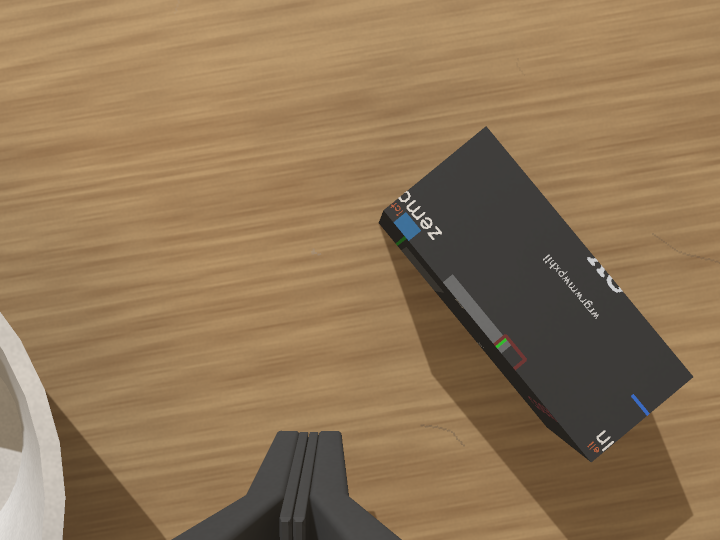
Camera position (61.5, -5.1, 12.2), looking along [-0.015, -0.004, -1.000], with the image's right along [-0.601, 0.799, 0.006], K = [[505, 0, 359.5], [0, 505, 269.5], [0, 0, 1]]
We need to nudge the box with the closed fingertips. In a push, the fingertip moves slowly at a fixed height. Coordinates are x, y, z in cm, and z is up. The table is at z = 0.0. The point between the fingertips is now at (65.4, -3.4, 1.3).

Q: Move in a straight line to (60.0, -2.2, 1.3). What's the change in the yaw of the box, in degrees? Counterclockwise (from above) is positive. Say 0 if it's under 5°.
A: 0

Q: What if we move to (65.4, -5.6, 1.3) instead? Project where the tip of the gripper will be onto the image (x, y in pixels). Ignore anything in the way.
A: (228, 408)

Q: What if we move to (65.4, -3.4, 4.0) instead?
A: (294, 534)
